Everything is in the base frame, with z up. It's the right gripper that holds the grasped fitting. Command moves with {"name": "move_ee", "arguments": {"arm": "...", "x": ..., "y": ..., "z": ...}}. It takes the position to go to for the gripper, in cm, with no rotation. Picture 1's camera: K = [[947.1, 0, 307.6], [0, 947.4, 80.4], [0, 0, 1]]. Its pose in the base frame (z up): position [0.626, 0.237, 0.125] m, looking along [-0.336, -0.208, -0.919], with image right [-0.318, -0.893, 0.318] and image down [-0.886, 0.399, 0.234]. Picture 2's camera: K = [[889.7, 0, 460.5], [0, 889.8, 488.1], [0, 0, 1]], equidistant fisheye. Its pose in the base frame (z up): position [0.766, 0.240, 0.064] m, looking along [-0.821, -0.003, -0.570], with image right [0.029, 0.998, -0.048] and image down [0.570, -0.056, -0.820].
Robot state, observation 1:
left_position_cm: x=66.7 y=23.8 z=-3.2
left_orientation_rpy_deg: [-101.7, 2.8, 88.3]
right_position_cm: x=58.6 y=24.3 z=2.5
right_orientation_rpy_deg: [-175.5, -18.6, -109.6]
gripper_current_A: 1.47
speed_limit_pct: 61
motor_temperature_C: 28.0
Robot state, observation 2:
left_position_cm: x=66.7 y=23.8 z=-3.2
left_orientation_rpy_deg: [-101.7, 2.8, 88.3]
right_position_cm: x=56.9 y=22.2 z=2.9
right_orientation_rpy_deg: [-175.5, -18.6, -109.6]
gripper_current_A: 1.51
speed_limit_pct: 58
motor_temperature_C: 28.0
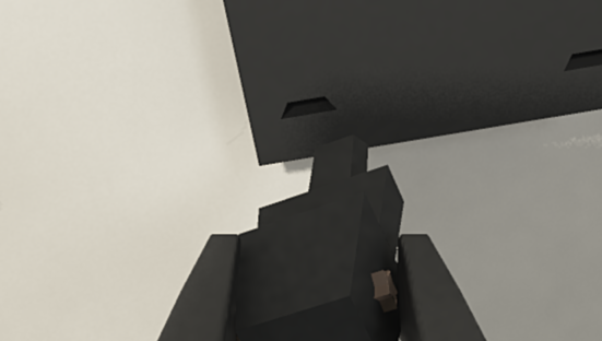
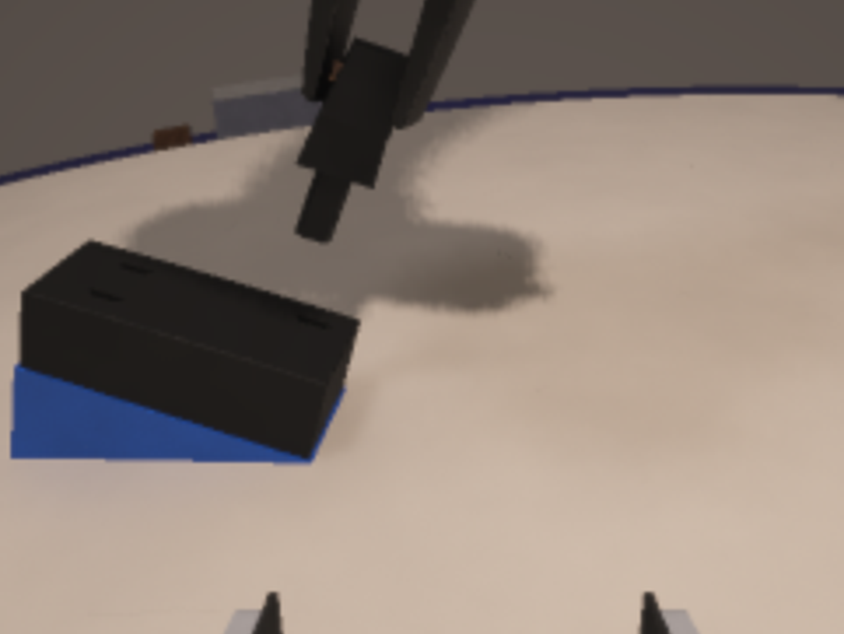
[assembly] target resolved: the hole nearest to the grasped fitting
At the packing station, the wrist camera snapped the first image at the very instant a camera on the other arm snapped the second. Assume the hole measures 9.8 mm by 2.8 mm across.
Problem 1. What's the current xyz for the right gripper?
x=56.9 y=22.2 z=2.9
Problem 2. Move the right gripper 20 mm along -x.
{"name": "move_ee", "arguments": {"arm": "right", "x": 54.9, "y": 22.2, "z": 2.9}}
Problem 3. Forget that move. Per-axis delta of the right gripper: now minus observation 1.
x=-1.7 y=-2.1 z=0.4
